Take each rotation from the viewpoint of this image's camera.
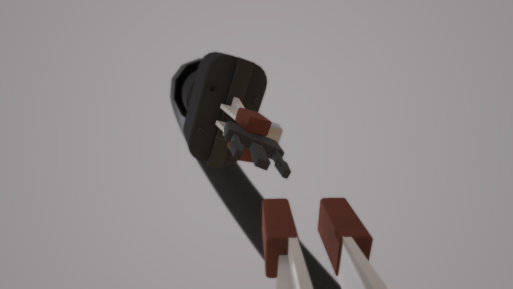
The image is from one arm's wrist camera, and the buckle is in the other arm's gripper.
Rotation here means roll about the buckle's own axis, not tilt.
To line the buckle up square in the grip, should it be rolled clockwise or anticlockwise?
Anticlockwise
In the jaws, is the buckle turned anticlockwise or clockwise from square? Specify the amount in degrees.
7.4° clockwise
